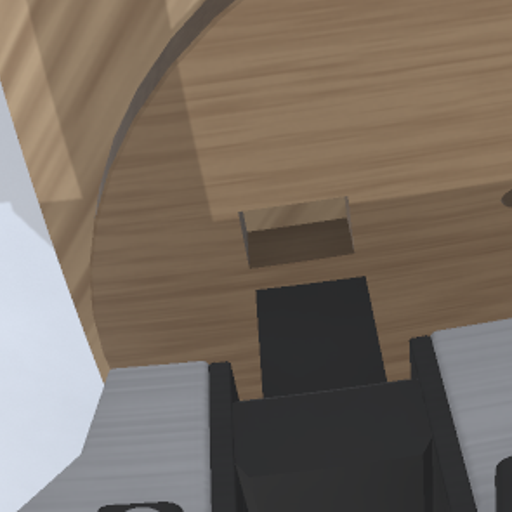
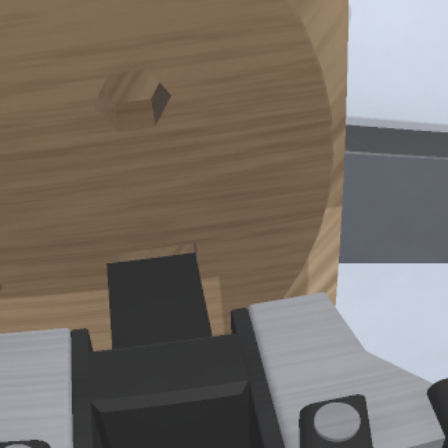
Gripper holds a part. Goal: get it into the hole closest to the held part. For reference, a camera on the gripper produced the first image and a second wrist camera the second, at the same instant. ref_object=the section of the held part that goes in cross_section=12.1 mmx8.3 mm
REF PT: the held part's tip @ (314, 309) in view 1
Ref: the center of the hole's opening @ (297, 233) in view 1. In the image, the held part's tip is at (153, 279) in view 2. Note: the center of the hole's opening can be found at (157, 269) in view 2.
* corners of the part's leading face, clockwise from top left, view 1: (255, 289), (365, 275), (369, 327), (265, 340)
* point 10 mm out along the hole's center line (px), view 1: (305, 291)
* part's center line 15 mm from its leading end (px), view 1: (328, 412)
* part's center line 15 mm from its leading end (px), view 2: (165, 361)
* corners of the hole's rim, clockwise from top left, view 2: (112, 254), (196, 242), (200, 282), (120, 293)
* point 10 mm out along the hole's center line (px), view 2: (163, 317)
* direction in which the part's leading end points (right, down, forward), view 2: [-0.11, -0.43, 0.89]
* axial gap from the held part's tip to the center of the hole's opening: 7.4 mm
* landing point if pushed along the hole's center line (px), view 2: (149, 244)
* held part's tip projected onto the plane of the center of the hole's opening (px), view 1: (307, 267)
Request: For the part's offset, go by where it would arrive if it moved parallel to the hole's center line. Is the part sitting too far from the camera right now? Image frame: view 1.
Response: Yes
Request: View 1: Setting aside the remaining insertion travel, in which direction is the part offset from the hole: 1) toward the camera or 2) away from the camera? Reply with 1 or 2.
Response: 2
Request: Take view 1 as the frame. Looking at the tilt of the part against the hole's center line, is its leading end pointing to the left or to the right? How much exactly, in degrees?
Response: right, 1 deg
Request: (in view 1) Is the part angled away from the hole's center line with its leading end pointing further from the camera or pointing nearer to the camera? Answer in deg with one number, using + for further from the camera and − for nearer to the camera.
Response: -1
